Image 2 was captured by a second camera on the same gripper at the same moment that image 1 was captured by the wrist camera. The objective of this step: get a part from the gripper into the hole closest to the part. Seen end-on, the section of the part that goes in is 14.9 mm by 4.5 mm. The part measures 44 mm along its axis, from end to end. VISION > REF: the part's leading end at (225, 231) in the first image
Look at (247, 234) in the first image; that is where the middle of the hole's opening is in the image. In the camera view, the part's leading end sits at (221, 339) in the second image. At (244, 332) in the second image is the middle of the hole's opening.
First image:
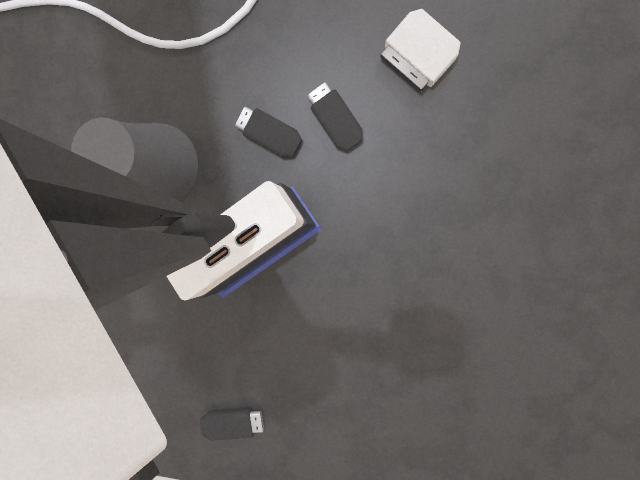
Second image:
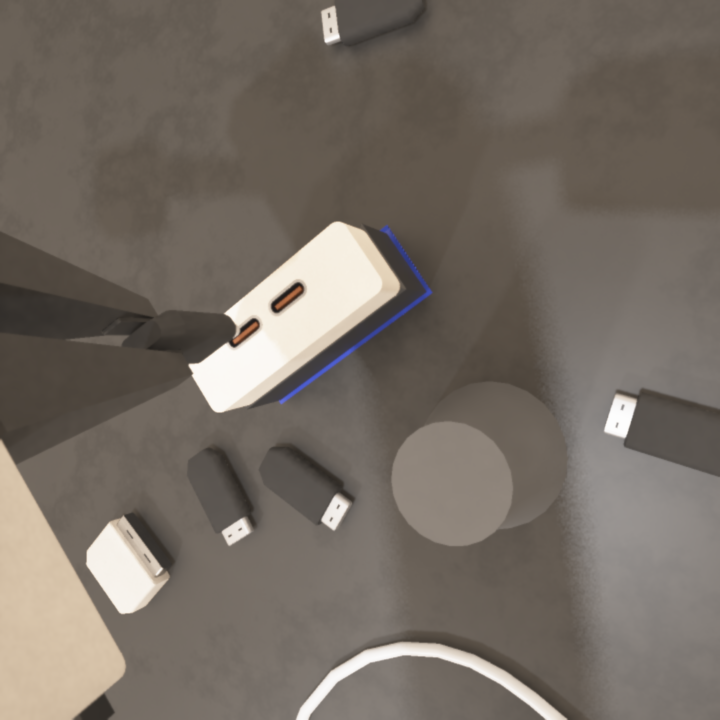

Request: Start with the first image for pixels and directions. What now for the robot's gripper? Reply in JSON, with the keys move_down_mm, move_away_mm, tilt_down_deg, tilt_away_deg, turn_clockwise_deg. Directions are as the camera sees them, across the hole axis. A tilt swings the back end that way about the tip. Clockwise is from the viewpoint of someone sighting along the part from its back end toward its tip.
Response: {"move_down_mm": 1.2, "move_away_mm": -4.4, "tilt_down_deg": -2, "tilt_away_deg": -6, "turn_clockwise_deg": 0}
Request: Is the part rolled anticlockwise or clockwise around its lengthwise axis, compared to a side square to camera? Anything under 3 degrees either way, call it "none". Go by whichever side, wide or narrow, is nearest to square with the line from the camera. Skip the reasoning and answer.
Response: anticlockwise
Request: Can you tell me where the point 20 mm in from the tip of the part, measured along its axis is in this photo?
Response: (204, 231)
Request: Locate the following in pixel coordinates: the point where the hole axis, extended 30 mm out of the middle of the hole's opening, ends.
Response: (226, 234)
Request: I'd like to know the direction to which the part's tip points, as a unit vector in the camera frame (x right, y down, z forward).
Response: [0.26, -0.03, 0.97]
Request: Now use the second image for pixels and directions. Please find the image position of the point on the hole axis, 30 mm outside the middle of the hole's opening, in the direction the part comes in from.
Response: (194, 335)
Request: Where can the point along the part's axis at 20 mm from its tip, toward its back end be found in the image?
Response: (189, 339)
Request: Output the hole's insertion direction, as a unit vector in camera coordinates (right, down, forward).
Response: [0.35, -0.06, 0.93]
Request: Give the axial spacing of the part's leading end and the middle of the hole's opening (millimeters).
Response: 21.2
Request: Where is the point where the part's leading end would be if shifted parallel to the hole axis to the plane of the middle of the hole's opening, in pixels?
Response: (254, 336)
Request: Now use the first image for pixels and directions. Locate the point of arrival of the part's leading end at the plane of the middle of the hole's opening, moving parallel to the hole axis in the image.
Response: (240, 232)
